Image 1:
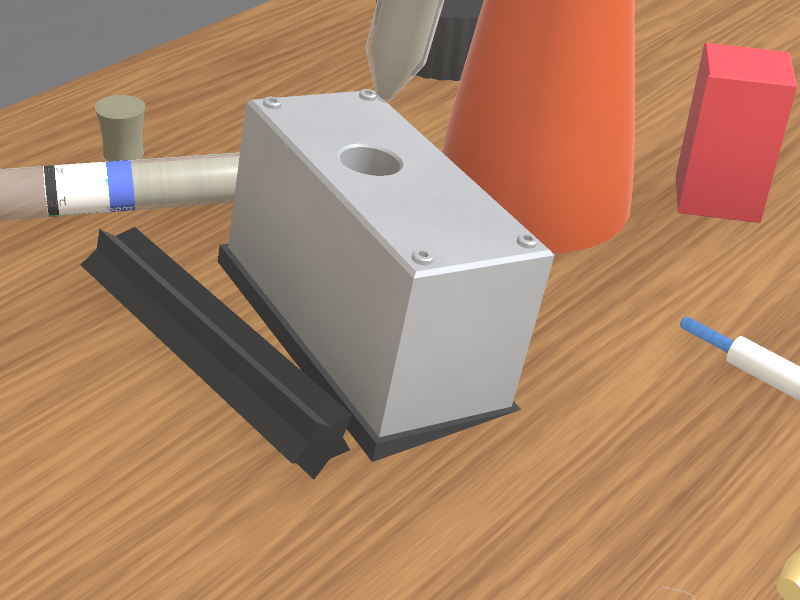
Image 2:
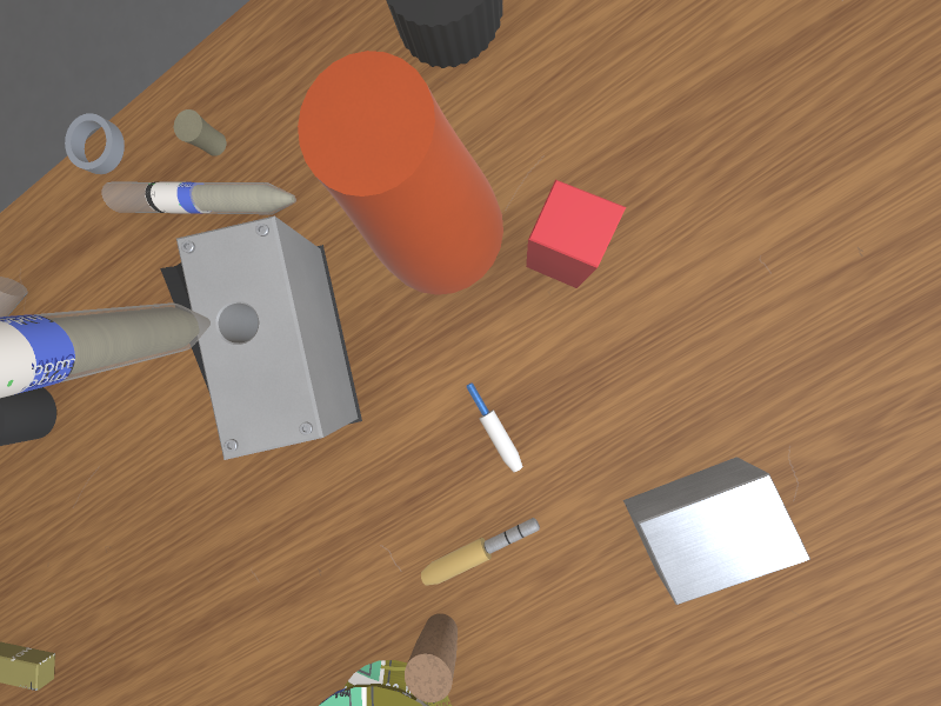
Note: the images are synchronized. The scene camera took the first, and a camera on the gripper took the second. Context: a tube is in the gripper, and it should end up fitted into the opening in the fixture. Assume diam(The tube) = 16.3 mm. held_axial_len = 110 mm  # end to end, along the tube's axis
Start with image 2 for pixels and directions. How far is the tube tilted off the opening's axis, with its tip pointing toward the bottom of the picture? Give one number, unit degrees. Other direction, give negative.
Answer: -12
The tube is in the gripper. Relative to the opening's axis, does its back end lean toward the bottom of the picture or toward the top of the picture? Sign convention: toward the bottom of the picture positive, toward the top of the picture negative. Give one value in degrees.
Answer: 12
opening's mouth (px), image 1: [370, 159]
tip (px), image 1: [383, 97]
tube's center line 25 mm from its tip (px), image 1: [405, 19]
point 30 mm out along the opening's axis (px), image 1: [389, 59]
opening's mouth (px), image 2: [237, 323]
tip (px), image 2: [205, 322]
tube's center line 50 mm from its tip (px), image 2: [62, 346]
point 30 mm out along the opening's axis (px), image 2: [183, 315]
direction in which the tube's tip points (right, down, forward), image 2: [0.01, -0.19, 0.98]
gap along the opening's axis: 19.5 mm
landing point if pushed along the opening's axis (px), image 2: [237, 326]
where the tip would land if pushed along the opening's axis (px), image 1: [371, 162]
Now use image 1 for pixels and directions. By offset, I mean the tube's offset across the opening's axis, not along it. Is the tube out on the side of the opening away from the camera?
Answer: No
